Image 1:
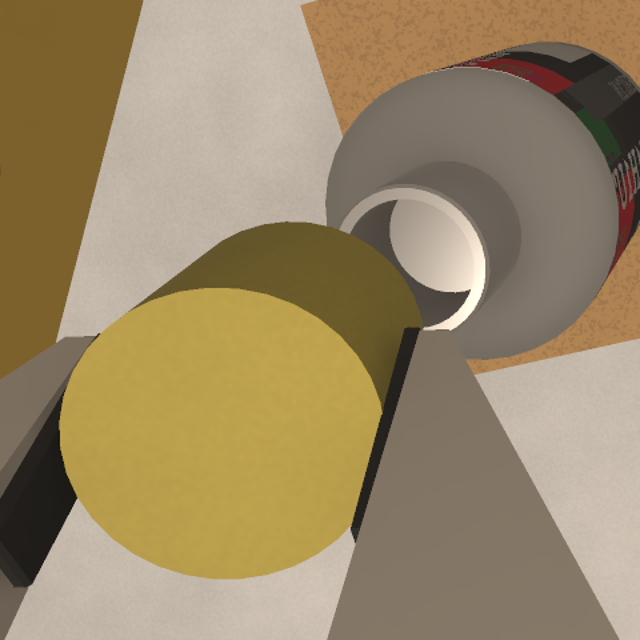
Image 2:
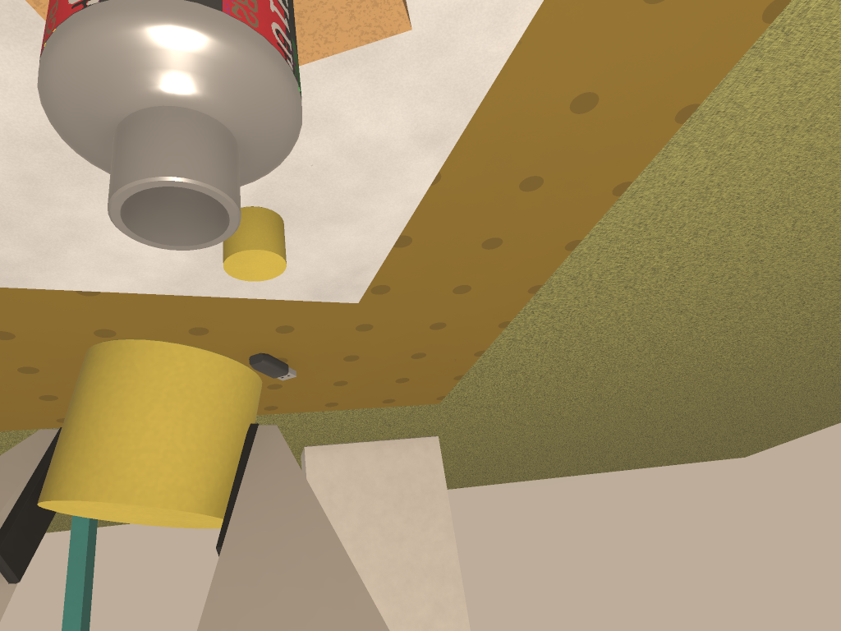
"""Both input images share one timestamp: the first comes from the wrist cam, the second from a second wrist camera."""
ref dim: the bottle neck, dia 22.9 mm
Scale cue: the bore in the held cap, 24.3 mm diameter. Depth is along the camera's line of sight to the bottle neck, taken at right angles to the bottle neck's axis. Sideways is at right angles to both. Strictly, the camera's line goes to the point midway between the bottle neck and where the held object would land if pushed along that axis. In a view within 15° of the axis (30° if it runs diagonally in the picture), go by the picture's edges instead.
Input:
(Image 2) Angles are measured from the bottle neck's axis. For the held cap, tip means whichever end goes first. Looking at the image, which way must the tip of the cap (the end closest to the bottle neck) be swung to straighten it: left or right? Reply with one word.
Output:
left

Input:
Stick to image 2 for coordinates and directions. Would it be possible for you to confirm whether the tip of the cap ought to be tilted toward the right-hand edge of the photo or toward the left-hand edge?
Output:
It ought to be tilted toward the left-hand edge.

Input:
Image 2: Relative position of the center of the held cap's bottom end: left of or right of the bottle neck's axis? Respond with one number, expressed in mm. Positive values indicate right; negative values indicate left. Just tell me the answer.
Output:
1

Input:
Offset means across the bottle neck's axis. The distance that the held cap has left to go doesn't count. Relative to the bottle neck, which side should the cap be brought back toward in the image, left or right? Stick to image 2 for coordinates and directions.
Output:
Left

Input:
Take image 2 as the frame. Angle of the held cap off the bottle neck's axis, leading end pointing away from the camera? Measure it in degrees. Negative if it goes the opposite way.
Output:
-4

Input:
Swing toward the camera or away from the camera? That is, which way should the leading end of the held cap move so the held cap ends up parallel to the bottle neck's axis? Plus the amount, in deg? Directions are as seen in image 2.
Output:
4° away
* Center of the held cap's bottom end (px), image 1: (297, 341)
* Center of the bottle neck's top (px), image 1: (409, 264)
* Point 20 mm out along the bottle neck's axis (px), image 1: (345, 313)
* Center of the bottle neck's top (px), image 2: (176, 218)
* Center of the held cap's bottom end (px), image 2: (177, 370)
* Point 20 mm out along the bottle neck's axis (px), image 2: (173, 314)
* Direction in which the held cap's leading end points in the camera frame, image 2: [0.06, -0.90, 0.44]
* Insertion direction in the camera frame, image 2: [-0.15, -0.89, 0.43]
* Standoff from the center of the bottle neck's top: 30 mm
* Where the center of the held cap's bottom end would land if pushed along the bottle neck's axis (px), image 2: (181, 219)
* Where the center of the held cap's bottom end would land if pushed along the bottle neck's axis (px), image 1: (404, 261)
